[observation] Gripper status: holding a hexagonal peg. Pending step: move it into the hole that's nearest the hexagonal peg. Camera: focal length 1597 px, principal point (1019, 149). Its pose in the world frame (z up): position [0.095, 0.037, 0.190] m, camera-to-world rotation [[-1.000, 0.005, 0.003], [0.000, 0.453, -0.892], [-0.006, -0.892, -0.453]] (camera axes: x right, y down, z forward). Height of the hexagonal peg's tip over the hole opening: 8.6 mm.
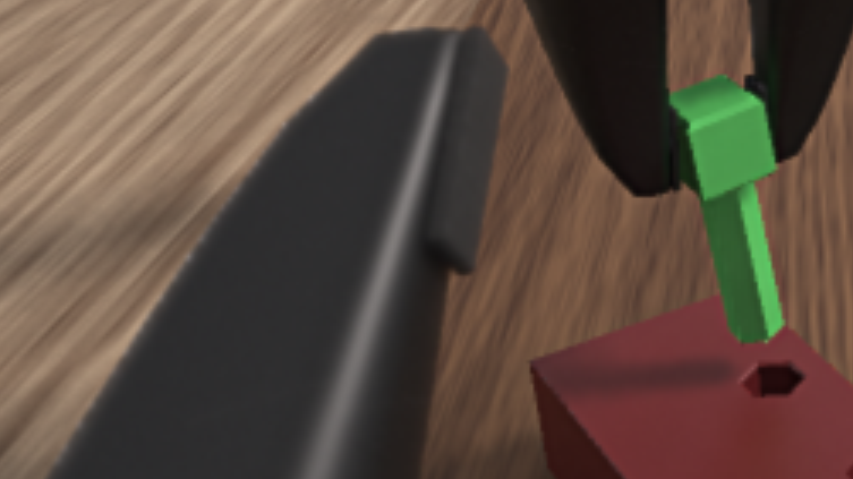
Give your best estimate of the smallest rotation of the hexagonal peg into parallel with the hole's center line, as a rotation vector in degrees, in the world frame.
[4, -5, 0]
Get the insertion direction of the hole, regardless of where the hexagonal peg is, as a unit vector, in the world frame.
[0.00, 0.00, -1.00]
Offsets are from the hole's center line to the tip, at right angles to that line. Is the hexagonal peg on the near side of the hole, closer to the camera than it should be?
No
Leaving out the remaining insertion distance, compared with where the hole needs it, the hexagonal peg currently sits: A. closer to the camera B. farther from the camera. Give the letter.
B
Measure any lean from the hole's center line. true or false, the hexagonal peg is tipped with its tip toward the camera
false
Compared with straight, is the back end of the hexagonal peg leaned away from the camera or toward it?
Toward the camera
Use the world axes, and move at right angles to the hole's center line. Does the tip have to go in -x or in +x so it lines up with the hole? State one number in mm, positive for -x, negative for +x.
2.5
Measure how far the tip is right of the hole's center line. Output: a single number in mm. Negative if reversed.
-1.9
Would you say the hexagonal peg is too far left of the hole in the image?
Yes
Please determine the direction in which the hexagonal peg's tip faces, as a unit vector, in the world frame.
[-0.09, -0.06, -0.99]
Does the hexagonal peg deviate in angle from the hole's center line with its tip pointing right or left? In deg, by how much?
right, 6°
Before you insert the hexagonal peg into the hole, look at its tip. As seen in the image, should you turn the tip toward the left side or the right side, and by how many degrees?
The left side, 6 degrees
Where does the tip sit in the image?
(756, 329)
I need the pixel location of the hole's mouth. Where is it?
(772, 378)
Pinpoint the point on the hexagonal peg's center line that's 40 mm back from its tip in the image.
(714, 136)
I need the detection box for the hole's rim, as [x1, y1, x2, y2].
[742, 362, 802, 395]
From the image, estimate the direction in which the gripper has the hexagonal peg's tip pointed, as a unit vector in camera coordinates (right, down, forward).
[0.09, 0.86, 0.51]
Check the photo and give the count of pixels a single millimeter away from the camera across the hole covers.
3.2
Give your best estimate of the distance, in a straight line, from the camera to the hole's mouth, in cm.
29.2 cm
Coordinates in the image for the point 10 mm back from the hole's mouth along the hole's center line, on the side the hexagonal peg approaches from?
(768, 331)
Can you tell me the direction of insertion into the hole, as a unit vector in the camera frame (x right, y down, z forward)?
[0.01, 0.89, 0.45]
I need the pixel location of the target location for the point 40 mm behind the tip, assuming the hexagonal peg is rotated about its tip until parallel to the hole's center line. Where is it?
(737, 128)
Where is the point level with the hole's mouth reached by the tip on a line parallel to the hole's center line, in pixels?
(760, 369)
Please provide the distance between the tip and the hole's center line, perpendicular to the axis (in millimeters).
3.9 mm
